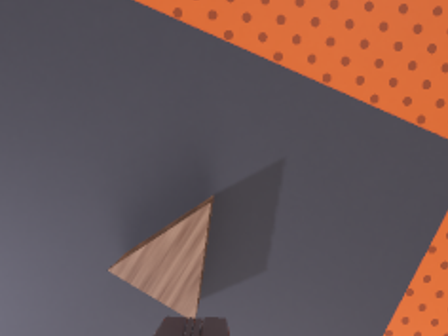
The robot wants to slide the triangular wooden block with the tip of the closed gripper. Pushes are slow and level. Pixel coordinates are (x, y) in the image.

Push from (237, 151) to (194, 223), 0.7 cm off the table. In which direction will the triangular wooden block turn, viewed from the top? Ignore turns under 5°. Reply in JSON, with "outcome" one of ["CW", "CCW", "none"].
{"outcome": "none"}
